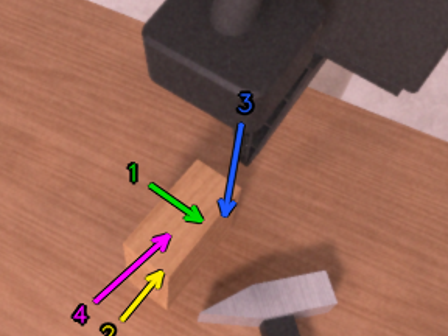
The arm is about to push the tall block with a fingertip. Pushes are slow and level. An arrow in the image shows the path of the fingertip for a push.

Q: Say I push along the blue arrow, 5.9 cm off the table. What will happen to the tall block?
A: It slides, and turns clockwise by about 20° (seen from above).
